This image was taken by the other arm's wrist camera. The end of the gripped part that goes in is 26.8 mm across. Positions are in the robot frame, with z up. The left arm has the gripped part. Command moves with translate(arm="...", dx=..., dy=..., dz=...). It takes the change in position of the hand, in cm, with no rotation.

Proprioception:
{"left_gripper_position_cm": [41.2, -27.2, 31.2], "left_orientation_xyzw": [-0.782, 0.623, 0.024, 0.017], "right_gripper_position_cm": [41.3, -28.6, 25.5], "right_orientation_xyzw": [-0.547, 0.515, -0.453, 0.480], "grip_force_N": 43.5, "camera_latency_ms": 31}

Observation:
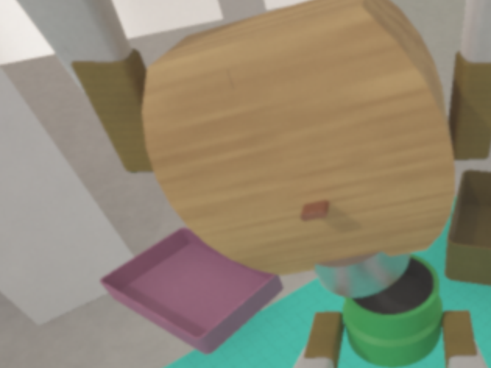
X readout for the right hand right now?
41.3
